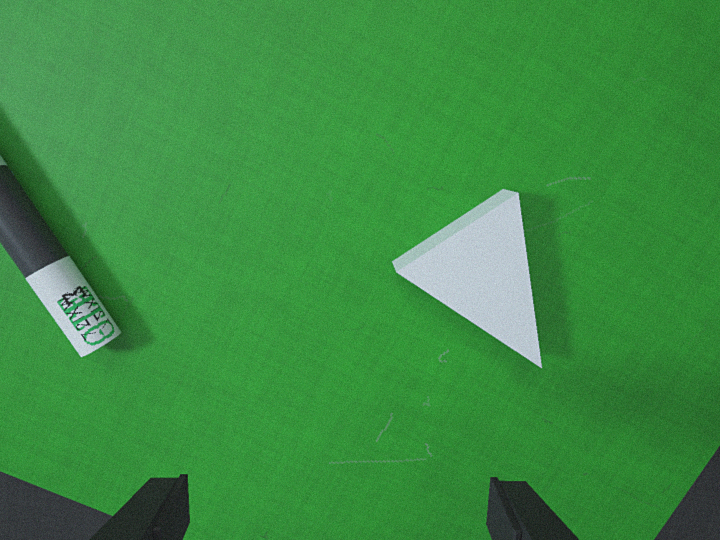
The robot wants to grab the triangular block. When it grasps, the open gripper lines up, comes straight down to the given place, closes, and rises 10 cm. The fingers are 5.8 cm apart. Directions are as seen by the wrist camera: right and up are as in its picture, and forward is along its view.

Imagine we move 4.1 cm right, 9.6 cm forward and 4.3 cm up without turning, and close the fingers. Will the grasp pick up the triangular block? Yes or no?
Yes
